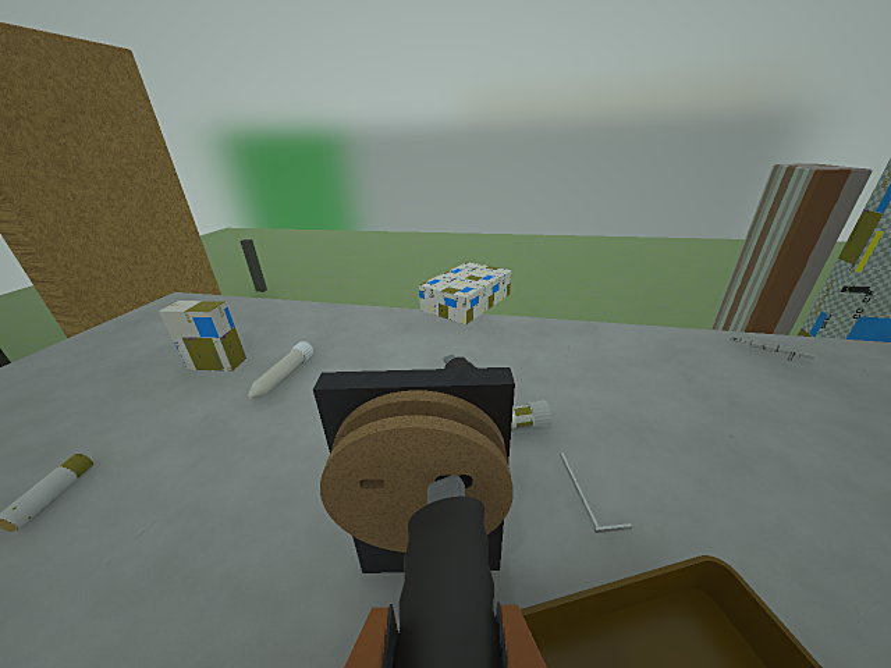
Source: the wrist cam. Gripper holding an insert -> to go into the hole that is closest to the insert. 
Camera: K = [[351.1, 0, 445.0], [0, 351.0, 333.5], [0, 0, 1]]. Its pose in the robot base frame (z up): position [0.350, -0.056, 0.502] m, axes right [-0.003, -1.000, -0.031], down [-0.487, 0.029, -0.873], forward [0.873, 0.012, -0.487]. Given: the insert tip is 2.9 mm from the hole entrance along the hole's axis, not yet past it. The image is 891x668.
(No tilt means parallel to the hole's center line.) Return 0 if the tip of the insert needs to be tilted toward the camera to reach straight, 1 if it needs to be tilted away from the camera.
0
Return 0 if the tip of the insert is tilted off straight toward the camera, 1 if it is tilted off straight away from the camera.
1
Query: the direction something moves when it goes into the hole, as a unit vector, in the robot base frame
[1.00, 0.00, 0.00]
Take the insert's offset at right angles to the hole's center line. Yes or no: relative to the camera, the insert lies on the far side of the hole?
No
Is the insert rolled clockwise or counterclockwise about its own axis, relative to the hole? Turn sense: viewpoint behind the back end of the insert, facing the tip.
Counterclockwise
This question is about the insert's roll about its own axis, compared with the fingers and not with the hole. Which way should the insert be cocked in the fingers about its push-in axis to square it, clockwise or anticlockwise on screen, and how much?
clockwise, 25°
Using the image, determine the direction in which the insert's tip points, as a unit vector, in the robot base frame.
[0.99, 0.00, -0.14]
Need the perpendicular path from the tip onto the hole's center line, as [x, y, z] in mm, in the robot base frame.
[0.0, -2.8, -1.9]
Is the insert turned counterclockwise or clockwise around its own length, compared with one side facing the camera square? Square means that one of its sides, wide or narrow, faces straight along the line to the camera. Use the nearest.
Counterclockwise
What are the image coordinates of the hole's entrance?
(453, 482)
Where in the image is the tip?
(445, 485)
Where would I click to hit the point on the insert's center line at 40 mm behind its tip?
(445, 610)
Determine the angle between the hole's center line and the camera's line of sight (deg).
52°
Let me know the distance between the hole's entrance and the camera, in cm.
13.7 cm
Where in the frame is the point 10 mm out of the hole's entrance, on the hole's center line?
(454, 507)
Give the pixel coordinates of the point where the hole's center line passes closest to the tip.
(453, 488)
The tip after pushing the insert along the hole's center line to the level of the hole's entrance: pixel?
(445, 478)
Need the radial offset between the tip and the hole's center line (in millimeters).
3.4 mm
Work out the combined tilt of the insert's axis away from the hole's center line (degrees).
8°
